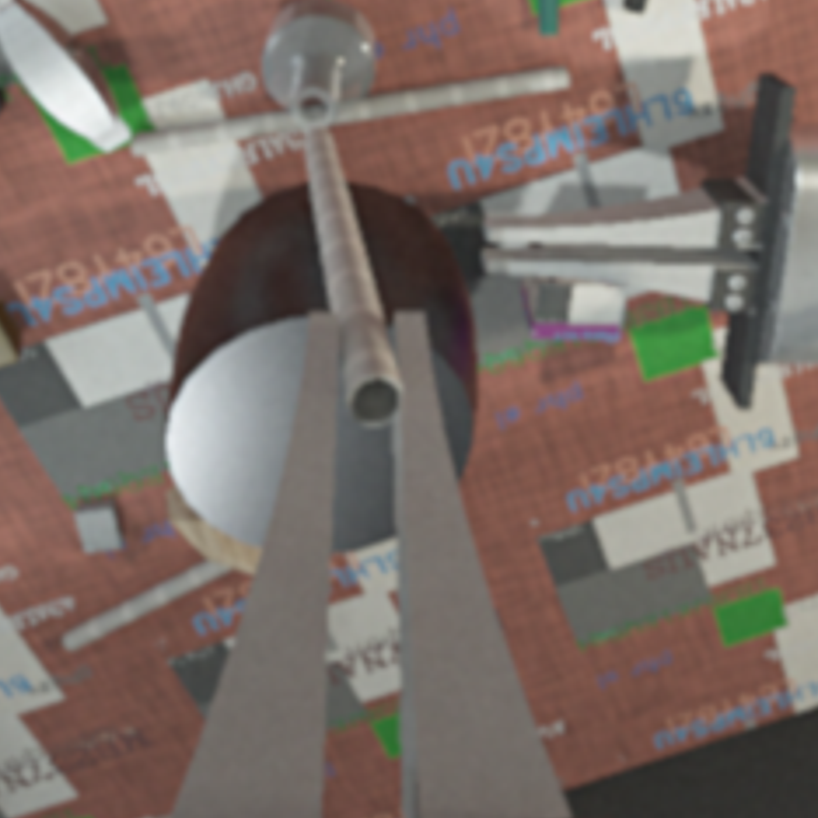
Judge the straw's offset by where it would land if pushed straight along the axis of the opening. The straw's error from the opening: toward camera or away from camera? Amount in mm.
Toward camera, 3 mm.

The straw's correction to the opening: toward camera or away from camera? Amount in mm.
Away from camera, 3 mm.

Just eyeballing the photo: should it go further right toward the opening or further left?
It should go further left.

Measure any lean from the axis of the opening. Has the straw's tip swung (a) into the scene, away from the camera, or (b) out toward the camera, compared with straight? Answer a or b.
a

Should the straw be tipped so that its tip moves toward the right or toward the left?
Its tip should move toward the right.

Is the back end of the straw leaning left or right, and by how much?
Right, 4°
